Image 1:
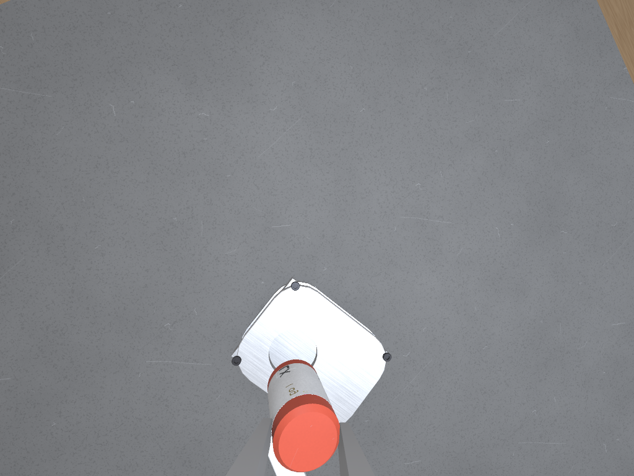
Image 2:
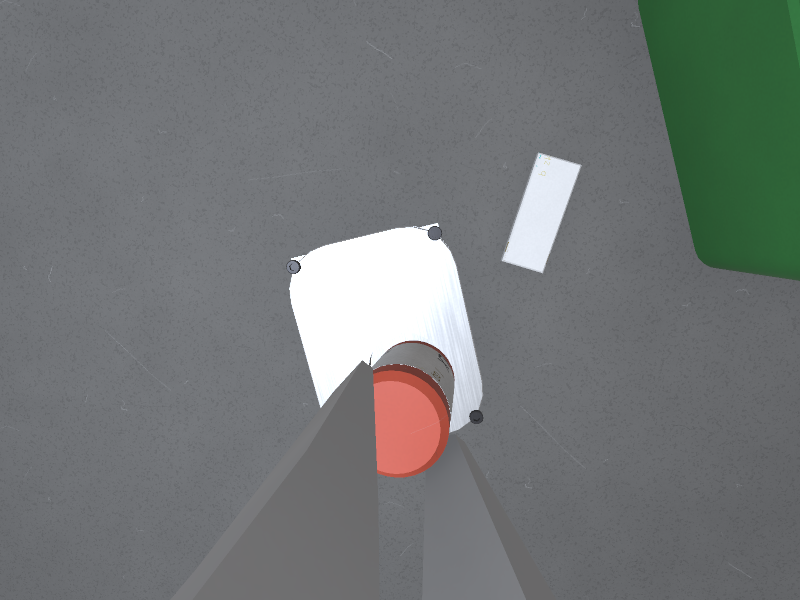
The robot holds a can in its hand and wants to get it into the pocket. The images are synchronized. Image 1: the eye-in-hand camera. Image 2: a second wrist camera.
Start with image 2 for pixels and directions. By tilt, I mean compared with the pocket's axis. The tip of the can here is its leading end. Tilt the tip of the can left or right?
Left
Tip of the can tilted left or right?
Right
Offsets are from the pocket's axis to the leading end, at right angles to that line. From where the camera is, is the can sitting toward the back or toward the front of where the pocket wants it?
front
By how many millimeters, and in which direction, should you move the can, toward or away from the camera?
5.2 mm away from the camera
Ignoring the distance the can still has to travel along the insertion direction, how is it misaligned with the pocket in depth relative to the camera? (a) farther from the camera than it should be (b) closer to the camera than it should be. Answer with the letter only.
b
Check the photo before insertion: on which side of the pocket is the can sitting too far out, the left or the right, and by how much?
The right, 3.9 mm
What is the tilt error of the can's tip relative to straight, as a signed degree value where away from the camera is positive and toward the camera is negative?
+4°
